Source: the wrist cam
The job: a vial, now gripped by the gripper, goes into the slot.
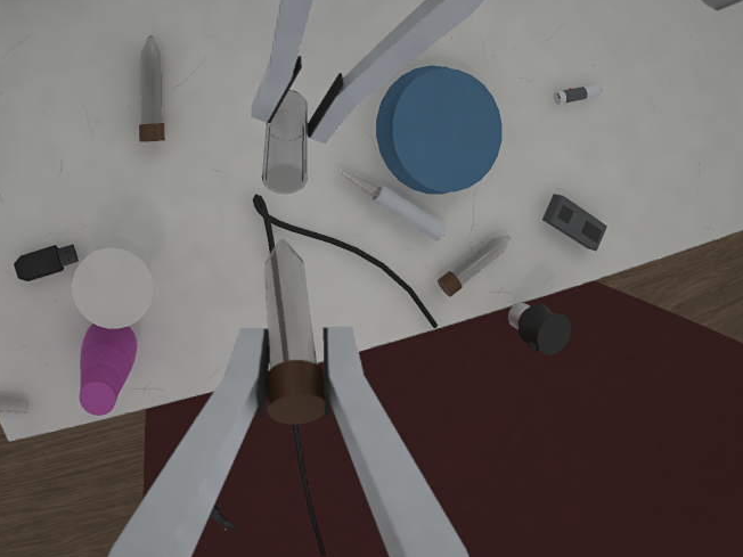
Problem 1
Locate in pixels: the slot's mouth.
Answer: [284, 178]
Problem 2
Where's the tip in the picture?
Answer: [282, 242]
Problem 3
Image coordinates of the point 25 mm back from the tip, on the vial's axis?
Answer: [286, 293]
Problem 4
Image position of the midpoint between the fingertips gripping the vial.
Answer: [296, 339]
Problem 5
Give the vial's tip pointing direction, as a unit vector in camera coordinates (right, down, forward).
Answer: [-0.11, -0.74, 0.66]
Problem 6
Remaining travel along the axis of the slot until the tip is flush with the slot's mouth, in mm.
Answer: 30.9 mm
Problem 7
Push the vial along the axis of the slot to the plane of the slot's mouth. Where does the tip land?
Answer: [284, 181]
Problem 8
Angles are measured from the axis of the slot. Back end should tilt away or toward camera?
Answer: away
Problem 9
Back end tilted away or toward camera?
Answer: toward
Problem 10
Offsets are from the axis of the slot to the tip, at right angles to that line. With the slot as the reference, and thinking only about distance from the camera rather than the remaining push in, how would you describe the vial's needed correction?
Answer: Closer to the camera
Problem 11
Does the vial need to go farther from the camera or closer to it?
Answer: Closer to the camera, by 1.9 mm.
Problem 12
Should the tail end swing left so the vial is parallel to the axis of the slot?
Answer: Yes
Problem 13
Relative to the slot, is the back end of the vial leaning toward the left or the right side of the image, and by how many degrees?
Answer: Toward the right side, 5 degrees
